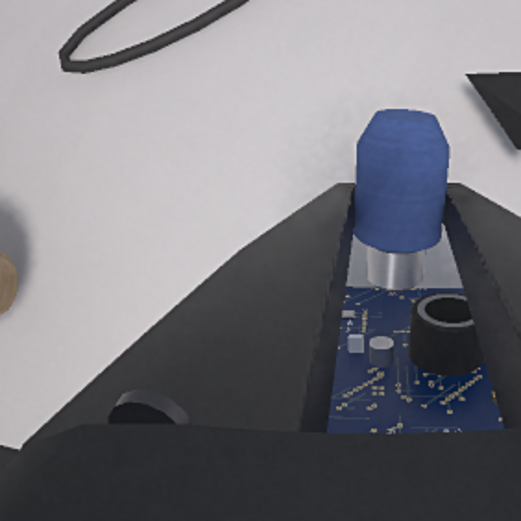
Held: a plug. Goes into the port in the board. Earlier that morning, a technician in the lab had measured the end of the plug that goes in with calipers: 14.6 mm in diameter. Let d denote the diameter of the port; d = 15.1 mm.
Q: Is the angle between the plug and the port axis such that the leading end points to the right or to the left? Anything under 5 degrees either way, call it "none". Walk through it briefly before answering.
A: Leading end at (393,282)
30 mm back along its center line: (402,170)
If it were straight, that would be at (397,168)
The difference has a component of 5.4 px to the right
At about 4.26 px/mm, that's 5.4 / 4.26 = 1.3 mm
Its back end leans asin(1.3 / 30) = 2° that way, so its leading end points to the left
Answer: none
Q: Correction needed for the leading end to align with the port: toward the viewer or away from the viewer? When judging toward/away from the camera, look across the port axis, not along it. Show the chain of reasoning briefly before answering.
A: Leading end at (393,282), port at (450,309)
Gap along the axis ≈ 13.5 mm
Pushed straight in, it lands at (392,327)
Its miss has a component of 20.9 px toward the viewer
Scale that way ≈ 1.83 px/mm
Offset = 20.9 / 1.83 = 11.4 mm
Answer: away
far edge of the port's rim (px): (450,297)
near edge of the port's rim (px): (451,323)
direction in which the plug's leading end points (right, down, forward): [-0.06, 0.94, 0.34]
